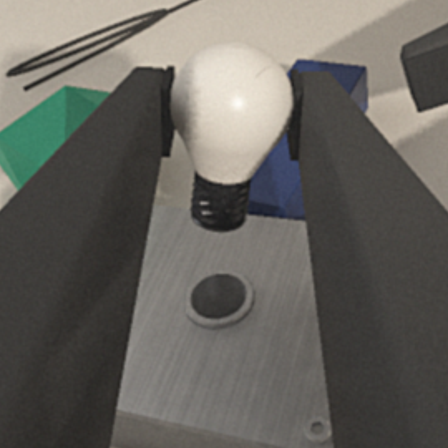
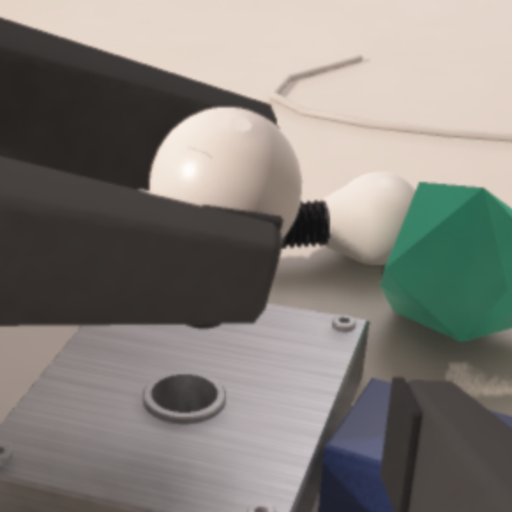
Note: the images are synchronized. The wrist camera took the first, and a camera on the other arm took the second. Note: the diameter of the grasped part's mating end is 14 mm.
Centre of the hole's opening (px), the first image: (218, 295)
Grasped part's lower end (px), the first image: (218, 217)
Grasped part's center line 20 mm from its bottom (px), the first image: (226, 144)
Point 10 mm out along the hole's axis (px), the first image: (211, 269)
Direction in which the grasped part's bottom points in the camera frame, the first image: [-0.11, 0.90, 0.43]
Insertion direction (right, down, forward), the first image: [0.15, 0.81, 0.56]
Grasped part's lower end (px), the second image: (198, 306)
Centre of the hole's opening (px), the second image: (184, 393)
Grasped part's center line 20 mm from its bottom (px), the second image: (215, 231)
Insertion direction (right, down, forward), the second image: [0.01, 0.79, 0.62]
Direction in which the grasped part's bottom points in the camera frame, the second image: [-0.14, 0.59, 0.80]
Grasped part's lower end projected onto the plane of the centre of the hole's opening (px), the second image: (197, 403)
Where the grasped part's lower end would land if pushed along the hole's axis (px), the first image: (233, 284)
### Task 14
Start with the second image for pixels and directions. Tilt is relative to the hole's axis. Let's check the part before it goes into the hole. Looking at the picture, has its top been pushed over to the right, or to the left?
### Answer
Right
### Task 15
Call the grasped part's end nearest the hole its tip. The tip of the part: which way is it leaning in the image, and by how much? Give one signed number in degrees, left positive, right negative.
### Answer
9°
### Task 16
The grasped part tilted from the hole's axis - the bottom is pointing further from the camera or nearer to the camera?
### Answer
Further
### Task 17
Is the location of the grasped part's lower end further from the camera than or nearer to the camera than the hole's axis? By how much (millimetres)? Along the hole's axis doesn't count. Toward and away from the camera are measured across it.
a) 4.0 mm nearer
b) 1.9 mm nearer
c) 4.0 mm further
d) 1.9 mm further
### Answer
a
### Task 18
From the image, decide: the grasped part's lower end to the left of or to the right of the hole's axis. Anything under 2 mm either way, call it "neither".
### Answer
Right
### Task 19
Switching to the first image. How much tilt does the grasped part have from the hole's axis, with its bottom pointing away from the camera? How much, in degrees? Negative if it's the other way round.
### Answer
-6
